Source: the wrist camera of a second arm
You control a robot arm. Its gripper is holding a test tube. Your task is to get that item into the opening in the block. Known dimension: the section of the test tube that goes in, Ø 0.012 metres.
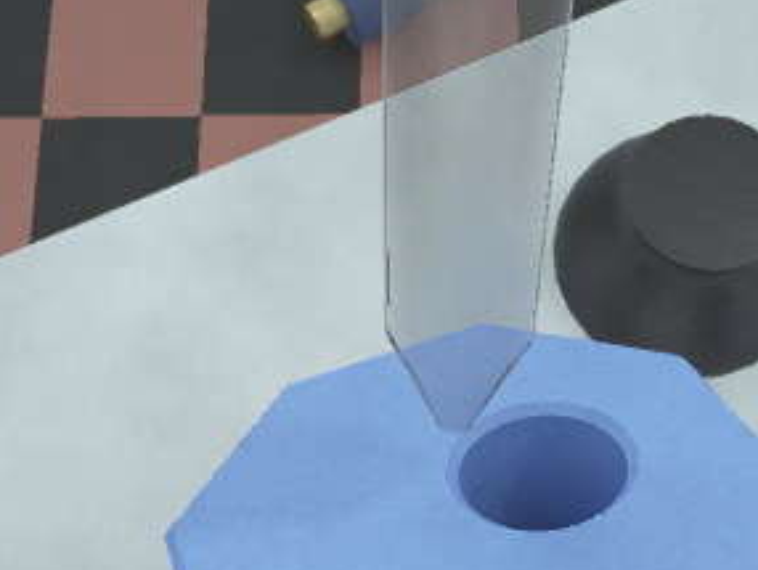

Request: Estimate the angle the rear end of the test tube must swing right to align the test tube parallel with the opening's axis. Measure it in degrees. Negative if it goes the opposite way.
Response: -9
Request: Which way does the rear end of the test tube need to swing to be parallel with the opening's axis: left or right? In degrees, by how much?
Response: Left, 9 deg
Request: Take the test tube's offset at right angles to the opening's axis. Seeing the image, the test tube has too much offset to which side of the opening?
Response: The left
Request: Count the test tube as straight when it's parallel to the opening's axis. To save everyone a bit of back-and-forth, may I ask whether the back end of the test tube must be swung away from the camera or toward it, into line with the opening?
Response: Away
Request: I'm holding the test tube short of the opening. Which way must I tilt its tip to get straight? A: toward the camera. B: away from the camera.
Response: A
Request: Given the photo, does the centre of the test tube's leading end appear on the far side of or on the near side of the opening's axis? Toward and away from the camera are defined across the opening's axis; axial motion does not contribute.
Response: Far side
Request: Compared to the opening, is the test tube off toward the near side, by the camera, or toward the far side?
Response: Toward the far side, 1 mm.
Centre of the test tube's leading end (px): (454, 420)
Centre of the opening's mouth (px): (541, 462)
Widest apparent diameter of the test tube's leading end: 35 px
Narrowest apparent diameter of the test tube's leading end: 24 px
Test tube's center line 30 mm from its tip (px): (471, 104)
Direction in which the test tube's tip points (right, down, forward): [-0.05, 0.70, 0.71]
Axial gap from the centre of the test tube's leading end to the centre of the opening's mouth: 5 mm
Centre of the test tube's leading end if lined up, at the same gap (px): (538, 421)
